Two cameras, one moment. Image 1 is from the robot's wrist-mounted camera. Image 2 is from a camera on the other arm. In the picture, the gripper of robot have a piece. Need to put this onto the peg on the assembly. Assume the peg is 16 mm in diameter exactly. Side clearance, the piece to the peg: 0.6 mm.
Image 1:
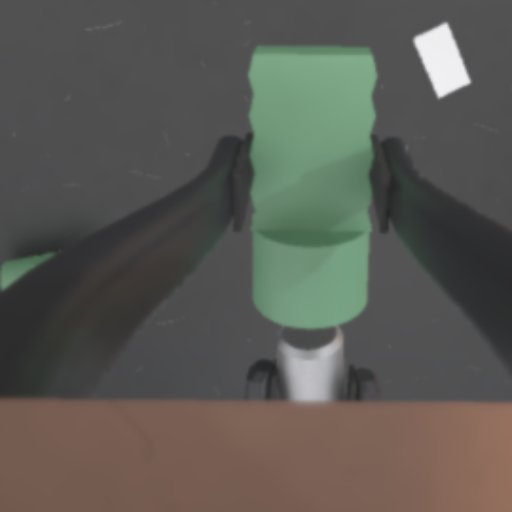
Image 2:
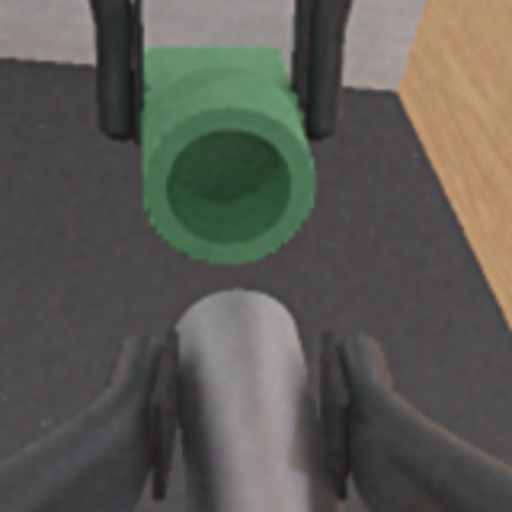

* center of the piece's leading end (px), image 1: [310, 297]
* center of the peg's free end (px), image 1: [309, 332]
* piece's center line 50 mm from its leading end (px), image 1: [312, 64]
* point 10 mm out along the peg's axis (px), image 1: [308, 295]
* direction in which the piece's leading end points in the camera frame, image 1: [-0.01, 0.97, 0.25]
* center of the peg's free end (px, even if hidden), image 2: [233, 336]
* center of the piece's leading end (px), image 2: [229, 188]
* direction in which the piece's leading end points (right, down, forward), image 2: [0.07, 0.43, -0.90]
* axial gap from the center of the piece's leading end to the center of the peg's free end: 17.9 mm
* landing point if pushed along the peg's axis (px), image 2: [243, 253]
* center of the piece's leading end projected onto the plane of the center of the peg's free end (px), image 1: [312, 367]

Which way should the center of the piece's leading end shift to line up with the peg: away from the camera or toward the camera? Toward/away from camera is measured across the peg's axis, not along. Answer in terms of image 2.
away

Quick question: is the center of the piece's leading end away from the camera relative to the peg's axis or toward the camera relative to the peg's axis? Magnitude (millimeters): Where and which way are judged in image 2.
toward, 11.9 mm

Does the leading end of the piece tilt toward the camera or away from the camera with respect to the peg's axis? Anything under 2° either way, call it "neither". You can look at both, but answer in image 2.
toward

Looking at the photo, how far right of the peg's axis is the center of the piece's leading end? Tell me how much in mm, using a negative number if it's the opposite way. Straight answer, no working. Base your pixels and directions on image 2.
3.1

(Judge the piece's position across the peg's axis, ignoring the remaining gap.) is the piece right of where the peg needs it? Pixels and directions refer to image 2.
yes

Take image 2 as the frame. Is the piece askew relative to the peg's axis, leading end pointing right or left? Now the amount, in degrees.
left, 2°

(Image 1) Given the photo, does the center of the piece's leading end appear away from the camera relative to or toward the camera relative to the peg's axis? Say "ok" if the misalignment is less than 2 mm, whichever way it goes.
toward

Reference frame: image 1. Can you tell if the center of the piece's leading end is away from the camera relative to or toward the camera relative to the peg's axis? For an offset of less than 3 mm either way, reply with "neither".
toward
